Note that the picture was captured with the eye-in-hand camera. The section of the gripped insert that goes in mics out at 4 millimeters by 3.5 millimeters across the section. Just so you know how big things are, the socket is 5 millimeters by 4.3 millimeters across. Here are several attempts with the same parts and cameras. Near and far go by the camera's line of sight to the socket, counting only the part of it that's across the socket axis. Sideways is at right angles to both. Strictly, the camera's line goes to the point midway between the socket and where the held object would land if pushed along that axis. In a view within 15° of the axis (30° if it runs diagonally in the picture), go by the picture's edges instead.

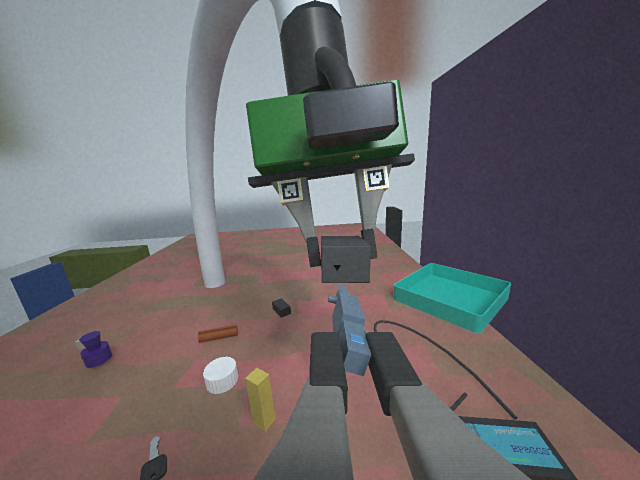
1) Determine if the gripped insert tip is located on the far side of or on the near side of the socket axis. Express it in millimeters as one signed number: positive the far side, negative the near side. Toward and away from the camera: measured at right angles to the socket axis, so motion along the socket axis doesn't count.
3
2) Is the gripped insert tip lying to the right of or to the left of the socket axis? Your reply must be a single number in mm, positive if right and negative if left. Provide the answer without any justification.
-1
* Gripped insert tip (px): [340, 286]
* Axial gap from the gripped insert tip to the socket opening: 30 mm

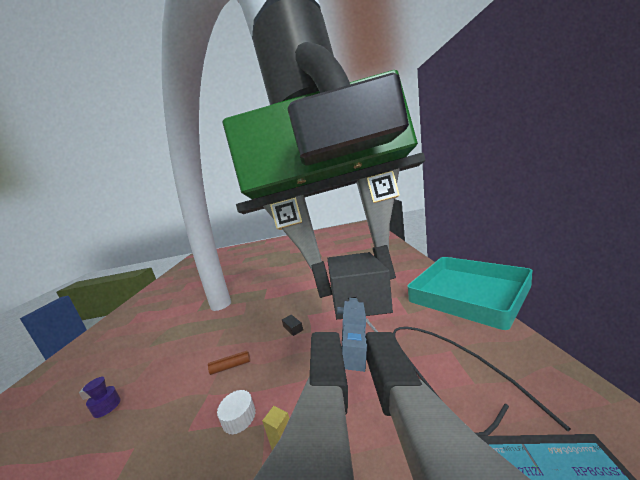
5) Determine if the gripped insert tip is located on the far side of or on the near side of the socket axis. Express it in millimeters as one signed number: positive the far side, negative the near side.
-1
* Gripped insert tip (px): [353, 300]
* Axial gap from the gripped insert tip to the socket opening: 4 mm

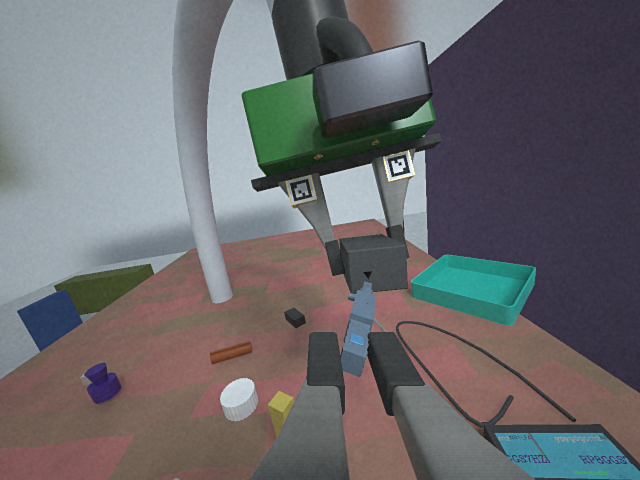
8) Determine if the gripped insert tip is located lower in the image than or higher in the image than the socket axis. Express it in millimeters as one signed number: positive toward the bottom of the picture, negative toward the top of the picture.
3
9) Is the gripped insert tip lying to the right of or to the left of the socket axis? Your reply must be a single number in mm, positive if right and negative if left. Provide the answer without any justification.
-1
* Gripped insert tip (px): [367, 284]
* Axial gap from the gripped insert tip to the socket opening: 7 mm

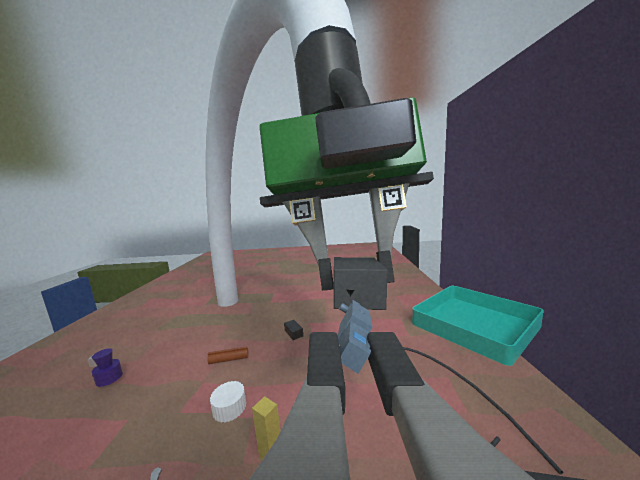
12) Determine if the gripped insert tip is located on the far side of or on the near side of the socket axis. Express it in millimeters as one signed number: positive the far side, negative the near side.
1
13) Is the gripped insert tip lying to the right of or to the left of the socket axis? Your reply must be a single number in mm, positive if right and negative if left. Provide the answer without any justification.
1
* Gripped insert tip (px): [354, 303]
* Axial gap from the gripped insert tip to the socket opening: 17 mm

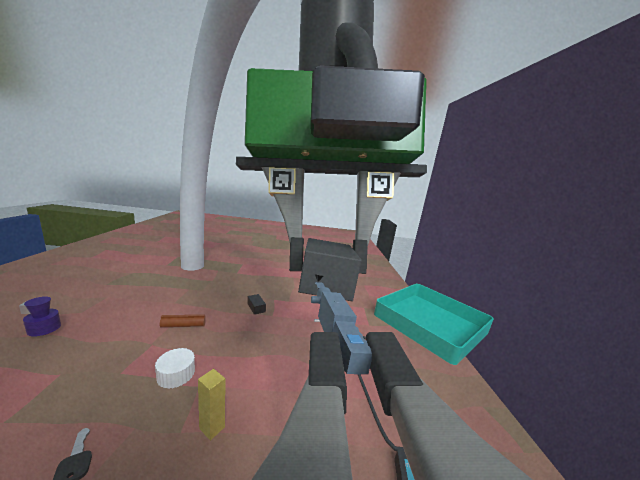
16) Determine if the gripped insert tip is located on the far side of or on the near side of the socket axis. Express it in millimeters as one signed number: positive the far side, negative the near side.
1
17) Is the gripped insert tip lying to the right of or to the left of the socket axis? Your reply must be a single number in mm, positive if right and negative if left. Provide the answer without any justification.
0
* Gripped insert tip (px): [318, 284]
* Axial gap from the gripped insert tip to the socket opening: 8 mm
